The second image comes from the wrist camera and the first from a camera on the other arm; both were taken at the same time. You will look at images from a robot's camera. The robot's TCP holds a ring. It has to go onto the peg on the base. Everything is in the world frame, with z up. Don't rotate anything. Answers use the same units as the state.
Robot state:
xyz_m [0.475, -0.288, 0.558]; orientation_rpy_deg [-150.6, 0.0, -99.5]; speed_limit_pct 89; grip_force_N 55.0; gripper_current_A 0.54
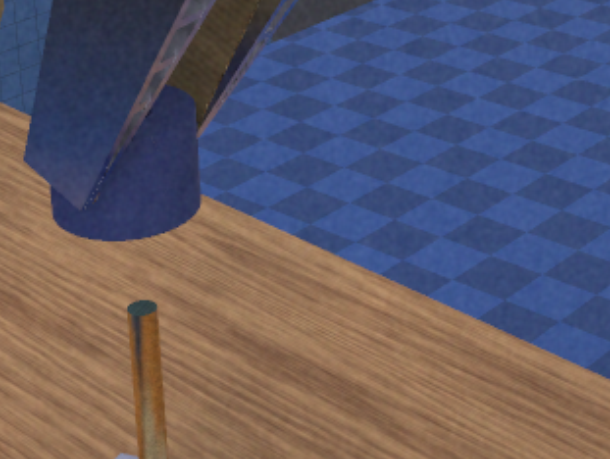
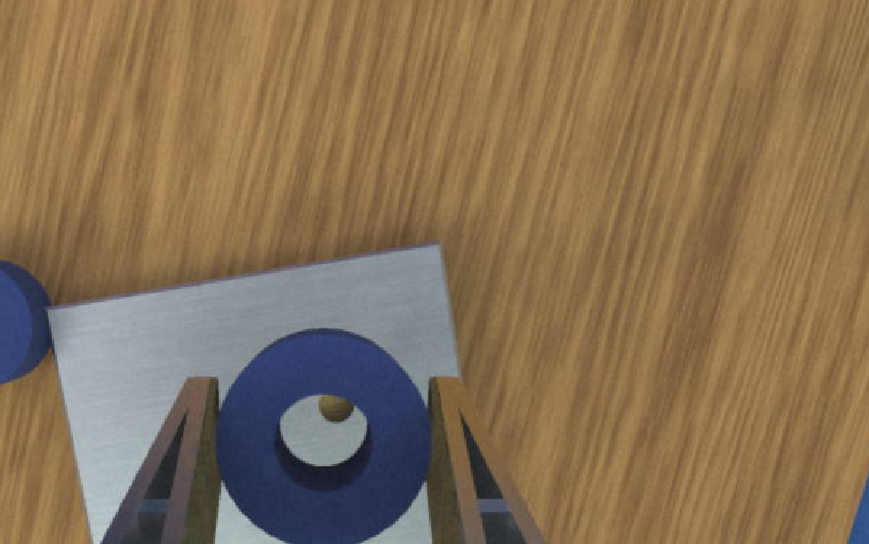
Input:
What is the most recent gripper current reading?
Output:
0.54 A
